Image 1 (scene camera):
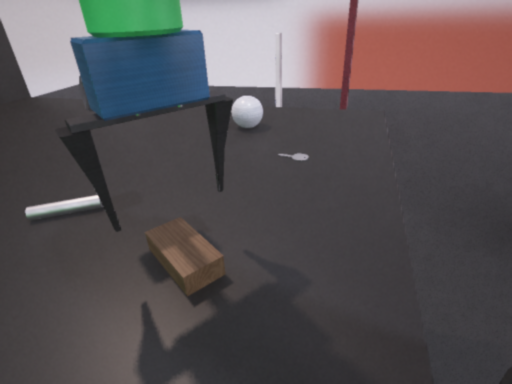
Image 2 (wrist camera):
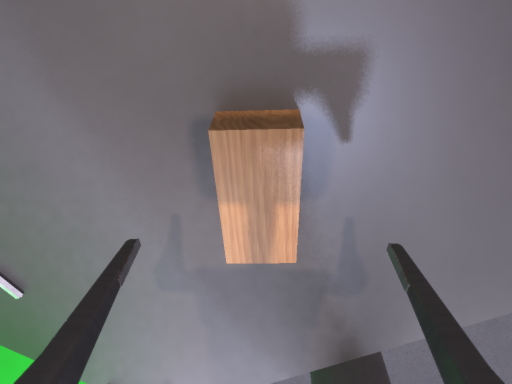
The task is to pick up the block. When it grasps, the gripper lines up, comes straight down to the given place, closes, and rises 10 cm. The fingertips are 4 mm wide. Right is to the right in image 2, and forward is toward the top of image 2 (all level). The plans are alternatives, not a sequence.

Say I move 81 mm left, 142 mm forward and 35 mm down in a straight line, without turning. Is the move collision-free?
Yes.

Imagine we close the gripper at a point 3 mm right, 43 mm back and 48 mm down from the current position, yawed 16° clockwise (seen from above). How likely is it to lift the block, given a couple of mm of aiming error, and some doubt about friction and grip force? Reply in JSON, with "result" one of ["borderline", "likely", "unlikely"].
{"result": "borderline"}

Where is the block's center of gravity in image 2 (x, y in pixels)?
[259, 193]
